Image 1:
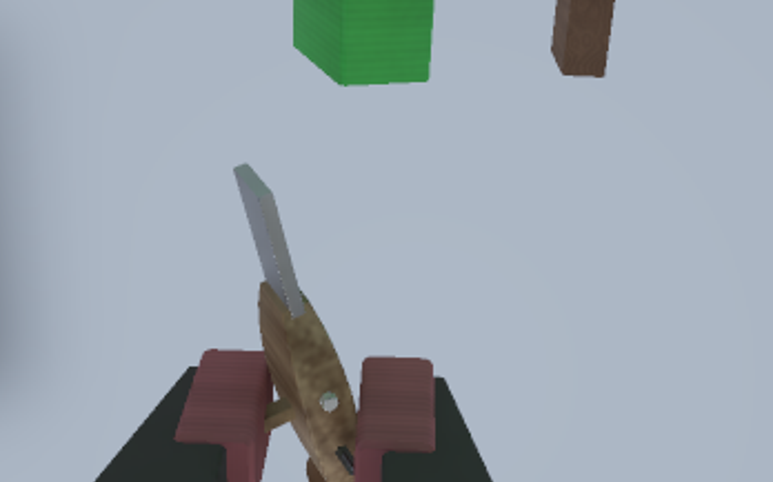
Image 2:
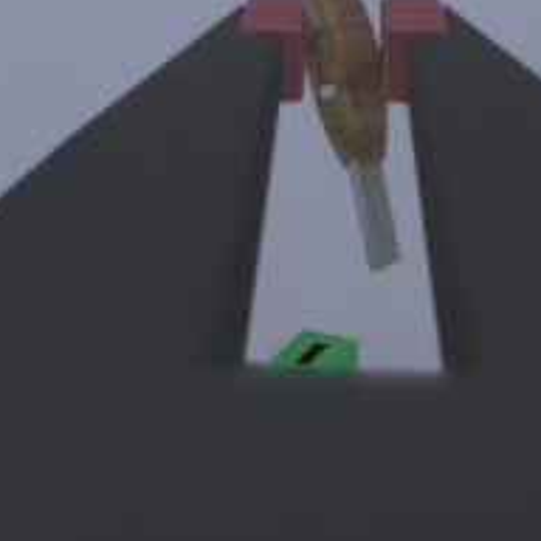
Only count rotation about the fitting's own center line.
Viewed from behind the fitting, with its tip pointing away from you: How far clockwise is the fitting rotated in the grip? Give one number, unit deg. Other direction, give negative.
28

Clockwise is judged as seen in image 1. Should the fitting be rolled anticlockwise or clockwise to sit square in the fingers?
clockwise

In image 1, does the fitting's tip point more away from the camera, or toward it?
toward
